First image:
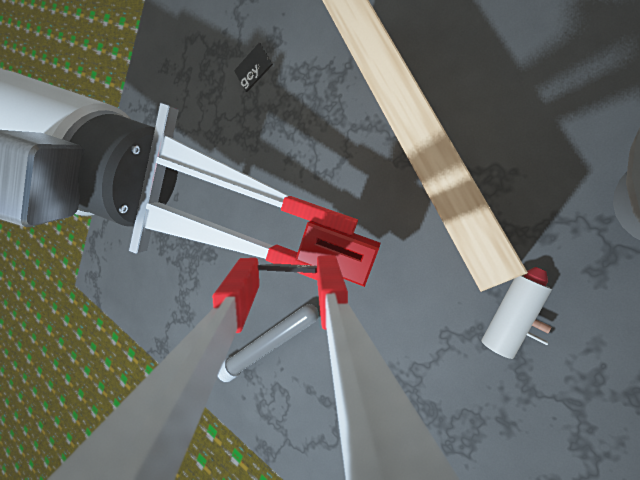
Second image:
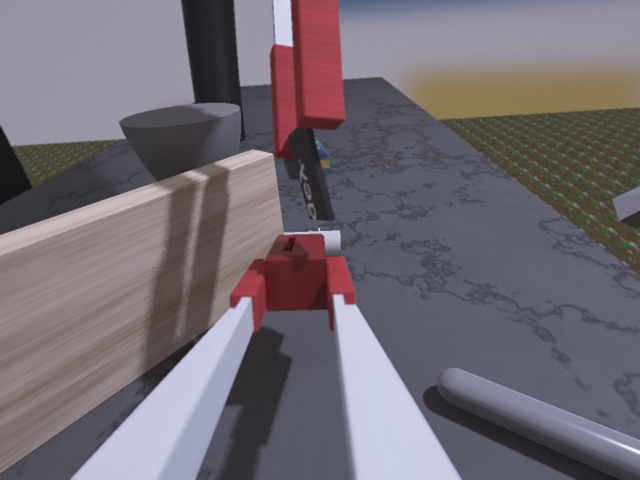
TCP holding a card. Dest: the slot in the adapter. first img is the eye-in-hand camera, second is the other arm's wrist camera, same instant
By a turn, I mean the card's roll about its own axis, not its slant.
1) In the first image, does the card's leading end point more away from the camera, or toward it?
away

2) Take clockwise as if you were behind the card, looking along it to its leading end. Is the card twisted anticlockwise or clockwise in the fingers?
clockwise

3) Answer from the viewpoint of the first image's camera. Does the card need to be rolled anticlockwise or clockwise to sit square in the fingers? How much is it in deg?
5° anticlockwise
